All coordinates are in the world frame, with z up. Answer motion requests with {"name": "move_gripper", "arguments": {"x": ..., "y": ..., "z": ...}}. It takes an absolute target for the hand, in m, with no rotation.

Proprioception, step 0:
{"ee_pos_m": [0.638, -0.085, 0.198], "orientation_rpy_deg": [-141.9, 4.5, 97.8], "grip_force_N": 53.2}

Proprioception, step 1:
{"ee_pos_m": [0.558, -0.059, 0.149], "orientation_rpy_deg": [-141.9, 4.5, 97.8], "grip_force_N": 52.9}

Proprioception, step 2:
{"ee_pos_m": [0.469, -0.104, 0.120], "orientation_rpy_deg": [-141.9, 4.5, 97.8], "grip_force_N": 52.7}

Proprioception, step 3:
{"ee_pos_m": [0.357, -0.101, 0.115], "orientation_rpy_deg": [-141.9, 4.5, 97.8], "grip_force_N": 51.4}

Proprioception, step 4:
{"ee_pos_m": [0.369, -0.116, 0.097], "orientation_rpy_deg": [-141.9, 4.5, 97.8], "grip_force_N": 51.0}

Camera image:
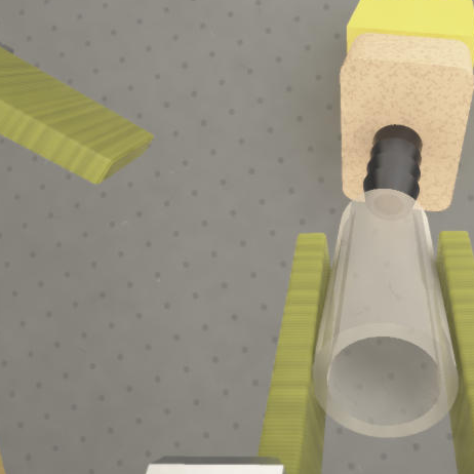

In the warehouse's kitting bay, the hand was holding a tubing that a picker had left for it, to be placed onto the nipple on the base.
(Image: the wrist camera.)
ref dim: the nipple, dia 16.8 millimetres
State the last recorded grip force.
51.0 N

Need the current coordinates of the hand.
[0.369, -0.116, 0.097]

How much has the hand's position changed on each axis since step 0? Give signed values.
[-0.269, -0.031, -0.101]

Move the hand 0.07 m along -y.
{"name": "move_gripper", "arguments": {"x": 0.369, "y": -0.186, "z": 0.097}}
